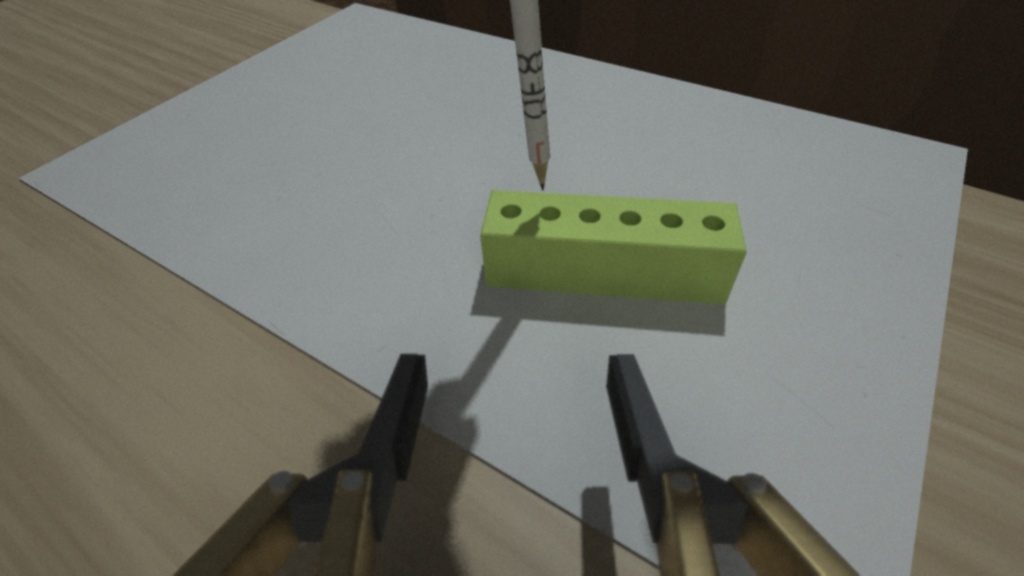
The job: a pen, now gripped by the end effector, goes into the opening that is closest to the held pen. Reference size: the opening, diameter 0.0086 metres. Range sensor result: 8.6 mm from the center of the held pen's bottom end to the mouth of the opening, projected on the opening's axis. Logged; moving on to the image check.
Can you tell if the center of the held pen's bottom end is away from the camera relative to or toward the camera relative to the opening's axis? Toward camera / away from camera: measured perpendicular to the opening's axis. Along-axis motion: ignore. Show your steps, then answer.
Lower end at (542, 190), opening at (550, 213)
Gap along the axis ≈ 8.6 mm
Pushed straight in, it lands at (542, 206)
Its miss has a component of 6.6 px away from the camera
Scale that way ≈ 1.61 px/mm
Offset = 6.6 / 1.61 = 4.1 mm
Answer: Away

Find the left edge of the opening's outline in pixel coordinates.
(539, 213)

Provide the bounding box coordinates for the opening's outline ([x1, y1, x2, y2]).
[539, 206, 560, 220]

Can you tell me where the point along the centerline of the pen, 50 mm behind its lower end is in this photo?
(531, 71)

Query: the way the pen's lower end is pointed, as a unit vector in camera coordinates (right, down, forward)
[0.12, 0.65, 0.75]

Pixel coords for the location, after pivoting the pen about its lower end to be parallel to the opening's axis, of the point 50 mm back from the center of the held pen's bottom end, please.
(542, 69)
